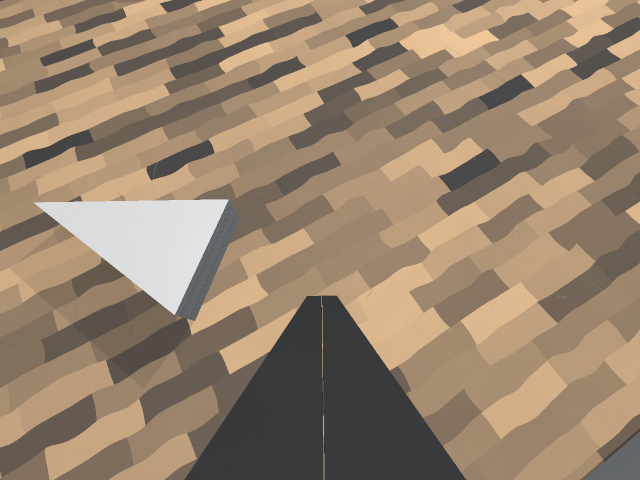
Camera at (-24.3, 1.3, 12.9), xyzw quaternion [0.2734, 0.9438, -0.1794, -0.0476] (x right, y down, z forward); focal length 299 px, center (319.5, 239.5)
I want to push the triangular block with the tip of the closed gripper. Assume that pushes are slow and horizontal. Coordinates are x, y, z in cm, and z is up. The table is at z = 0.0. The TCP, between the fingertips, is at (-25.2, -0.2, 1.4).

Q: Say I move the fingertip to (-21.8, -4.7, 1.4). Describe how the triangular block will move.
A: It slides along with almost no turn.
